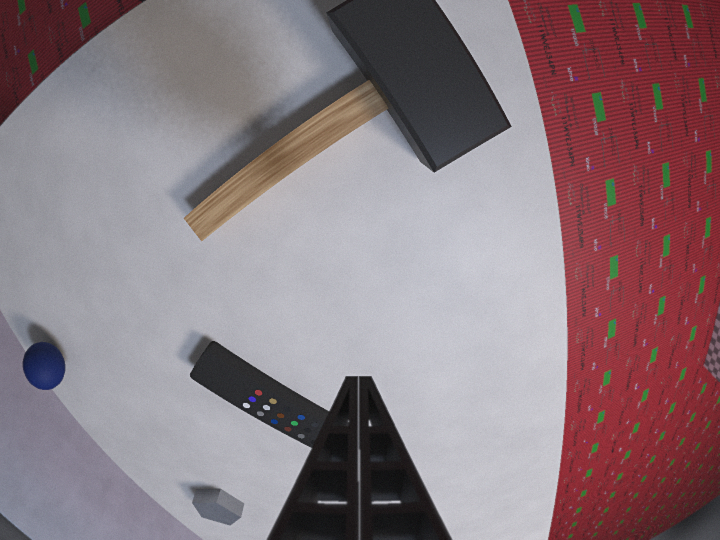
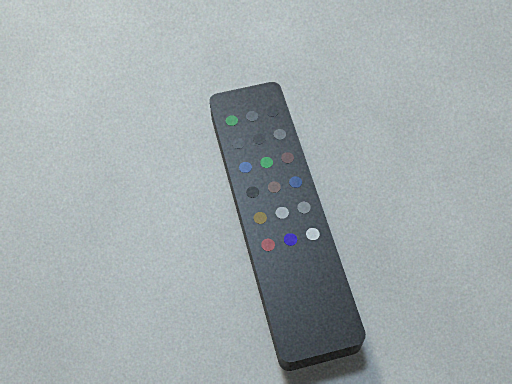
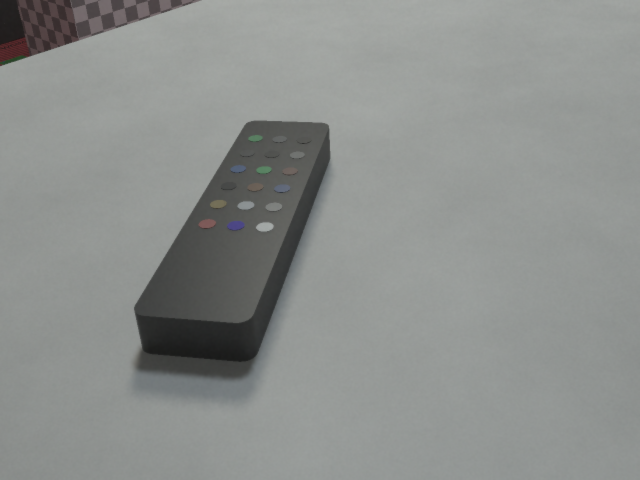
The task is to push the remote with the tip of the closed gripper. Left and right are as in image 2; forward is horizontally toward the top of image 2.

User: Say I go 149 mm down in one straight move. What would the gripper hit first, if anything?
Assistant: Nothing
